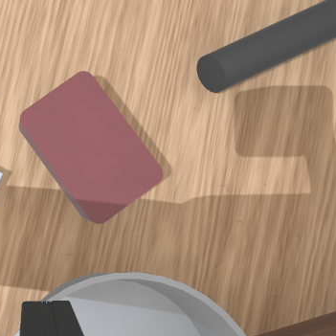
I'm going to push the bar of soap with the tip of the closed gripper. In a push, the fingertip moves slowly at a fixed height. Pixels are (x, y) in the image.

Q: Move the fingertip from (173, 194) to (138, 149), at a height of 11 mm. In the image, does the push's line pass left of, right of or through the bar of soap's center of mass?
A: Right of it

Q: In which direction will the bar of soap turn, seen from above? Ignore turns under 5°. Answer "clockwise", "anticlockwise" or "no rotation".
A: anticlockwise
